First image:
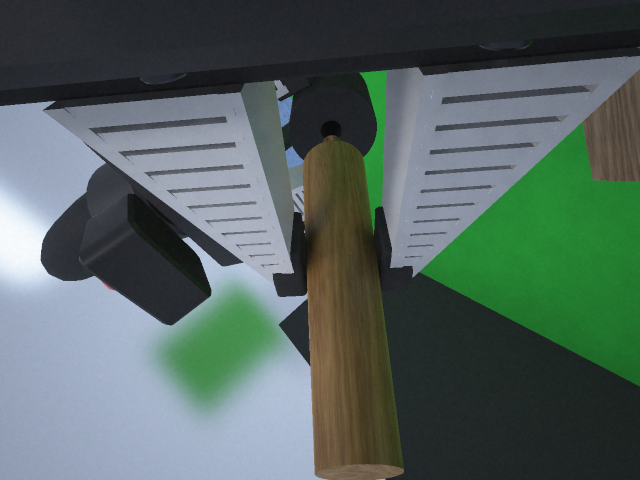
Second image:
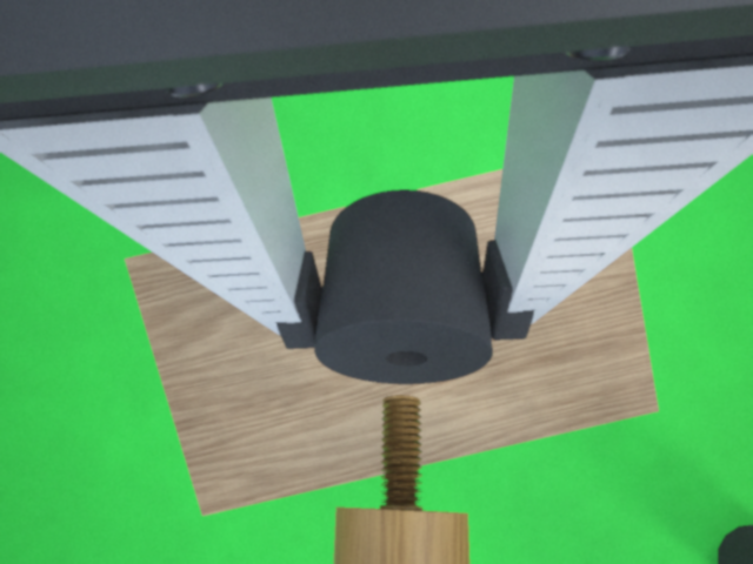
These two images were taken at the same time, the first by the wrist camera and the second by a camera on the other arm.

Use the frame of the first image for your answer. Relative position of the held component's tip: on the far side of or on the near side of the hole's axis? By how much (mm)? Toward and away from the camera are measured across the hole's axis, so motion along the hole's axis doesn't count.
far side, 1 mm
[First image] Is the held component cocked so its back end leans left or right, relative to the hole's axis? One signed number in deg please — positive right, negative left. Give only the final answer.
1
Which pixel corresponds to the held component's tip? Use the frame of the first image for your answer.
[331, 143]
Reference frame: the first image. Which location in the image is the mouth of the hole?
[331, 130]
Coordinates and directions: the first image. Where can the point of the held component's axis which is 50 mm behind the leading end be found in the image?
[338, 225]
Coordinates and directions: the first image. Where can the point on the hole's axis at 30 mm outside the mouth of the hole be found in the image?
[333, 169]
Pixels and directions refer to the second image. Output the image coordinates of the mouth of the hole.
[406, 358]
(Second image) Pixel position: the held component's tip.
[401, 399]
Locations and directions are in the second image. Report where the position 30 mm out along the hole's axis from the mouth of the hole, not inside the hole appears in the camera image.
[407, 524]
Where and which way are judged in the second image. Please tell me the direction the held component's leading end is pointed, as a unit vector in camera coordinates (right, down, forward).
[0.04, -0.86, 0.51]
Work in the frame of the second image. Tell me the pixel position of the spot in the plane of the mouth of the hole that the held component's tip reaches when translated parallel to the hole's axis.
[401, 357]
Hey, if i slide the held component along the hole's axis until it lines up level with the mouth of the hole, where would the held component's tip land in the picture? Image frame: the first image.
[331, 133]
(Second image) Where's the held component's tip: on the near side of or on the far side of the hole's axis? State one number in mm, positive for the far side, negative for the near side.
-1
